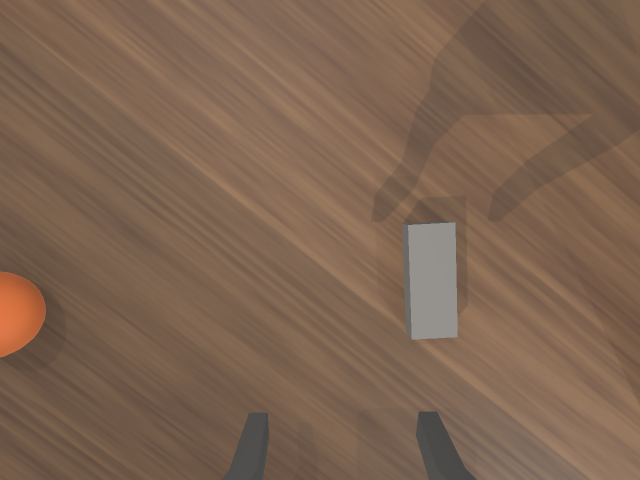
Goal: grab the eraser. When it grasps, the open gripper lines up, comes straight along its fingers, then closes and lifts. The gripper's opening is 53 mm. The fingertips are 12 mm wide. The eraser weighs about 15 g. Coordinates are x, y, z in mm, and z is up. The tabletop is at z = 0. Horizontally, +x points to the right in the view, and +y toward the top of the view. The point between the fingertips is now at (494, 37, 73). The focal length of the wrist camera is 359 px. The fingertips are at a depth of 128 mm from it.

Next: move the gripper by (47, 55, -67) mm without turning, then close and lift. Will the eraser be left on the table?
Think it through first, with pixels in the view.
Open fingertips: (373, 249) and (474, 248)
Their height above the table: 6 mm
Way in: clear.
The fingers overlap it by 9 mm from their tips.
Width at the pads: 24 mm
Once gripped, the pads press on it head-on.
Weight: about 15 g
Center of mass: (429, 279)
The pads can hold that.
Answer: No
